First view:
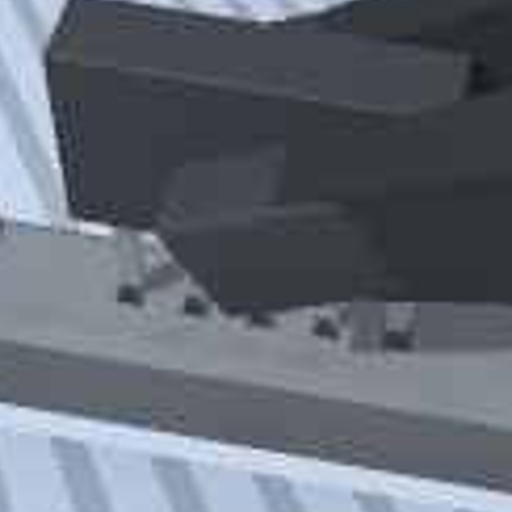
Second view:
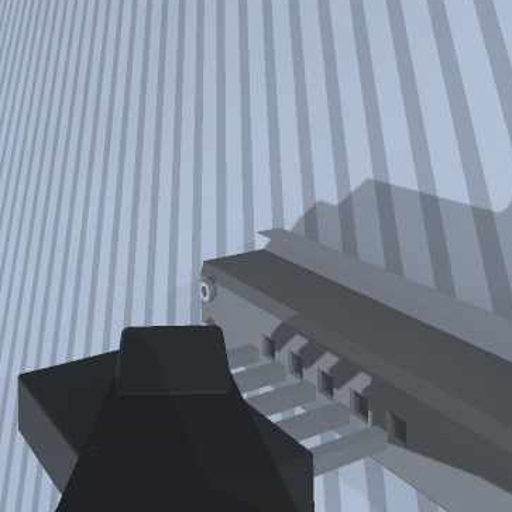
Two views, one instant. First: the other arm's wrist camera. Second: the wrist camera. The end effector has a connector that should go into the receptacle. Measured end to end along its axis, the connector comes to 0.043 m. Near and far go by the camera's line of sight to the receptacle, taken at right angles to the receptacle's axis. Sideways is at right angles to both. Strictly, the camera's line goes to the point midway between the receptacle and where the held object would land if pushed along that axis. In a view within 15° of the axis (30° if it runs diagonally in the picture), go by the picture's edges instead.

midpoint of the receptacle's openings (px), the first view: (262, 312)
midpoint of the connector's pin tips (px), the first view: (264, 299)
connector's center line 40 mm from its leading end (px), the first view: (259, 72)
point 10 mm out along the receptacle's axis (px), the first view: (261, 264)
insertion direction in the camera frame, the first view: [-0.05, 0.69, 0.72]
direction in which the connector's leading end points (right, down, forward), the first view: [-0.05, 0.69, 0.72]
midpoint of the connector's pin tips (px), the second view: (311, 390)
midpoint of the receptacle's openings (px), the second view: (325, 384)
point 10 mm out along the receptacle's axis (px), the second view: (275, 399)
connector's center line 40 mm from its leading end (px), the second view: (82, 462)
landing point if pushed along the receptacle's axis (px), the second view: (326, 385)
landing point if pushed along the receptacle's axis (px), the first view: (264, 314)

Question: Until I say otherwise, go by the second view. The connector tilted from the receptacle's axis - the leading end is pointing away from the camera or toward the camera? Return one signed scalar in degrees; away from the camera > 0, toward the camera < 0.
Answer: 0

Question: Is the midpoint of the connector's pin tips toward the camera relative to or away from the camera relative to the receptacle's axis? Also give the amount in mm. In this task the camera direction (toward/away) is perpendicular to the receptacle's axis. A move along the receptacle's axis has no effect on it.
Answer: toward, 0.1 mm

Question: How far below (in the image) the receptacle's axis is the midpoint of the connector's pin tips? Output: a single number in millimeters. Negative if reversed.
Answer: 0.2
